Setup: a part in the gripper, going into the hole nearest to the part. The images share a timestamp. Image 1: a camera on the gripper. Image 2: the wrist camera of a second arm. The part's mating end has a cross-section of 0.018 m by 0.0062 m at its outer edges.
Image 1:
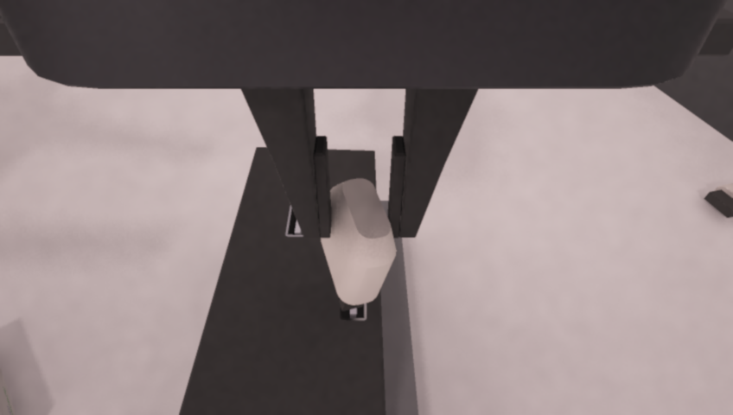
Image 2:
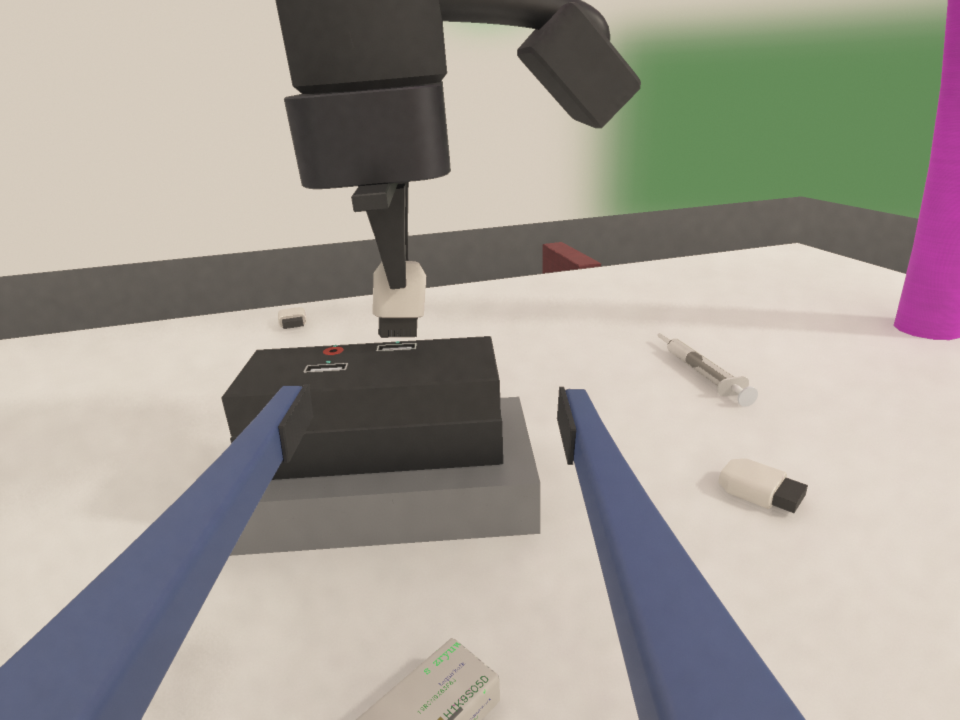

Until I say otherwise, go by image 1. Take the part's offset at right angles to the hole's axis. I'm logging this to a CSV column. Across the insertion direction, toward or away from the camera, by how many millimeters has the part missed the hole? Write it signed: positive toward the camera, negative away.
1.3
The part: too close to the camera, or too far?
Too close
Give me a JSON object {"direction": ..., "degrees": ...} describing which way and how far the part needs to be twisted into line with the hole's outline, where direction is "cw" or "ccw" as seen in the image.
{"direction": "cw", "degrees": 19.0}
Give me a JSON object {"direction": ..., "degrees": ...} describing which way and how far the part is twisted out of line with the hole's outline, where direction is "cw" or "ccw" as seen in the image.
{"direction": "ccw", "degrees": 19.0}
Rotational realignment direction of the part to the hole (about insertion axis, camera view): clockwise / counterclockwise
clockwise
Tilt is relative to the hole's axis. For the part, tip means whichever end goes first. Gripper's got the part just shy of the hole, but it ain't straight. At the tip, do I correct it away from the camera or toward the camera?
Toward
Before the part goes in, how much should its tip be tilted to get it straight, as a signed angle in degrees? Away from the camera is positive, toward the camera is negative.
-7.5°
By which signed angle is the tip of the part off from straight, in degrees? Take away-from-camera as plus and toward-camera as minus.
+7.5°
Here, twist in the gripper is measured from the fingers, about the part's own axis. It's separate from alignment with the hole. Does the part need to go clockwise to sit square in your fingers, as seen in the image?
Yes
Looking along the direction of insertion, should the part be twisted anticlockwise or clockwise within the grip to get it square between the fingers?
clockwise
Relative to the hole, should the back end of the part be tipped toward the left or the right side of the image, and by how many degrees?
Toward the left side, 7.8 degrees
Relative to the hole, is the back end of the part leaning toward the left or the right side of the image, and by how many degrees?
Toward the right side, 7.8 degrees
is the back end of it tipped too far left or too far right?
right
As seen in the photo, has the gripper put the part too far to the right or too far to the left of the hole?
It has put it too far to the left.
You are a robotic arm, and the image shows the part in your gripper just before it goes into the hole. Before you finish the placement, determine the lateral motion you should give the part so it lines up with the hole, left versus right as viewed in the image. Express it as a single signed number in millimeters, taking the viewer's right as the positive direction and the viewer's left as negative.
+3.2 mm
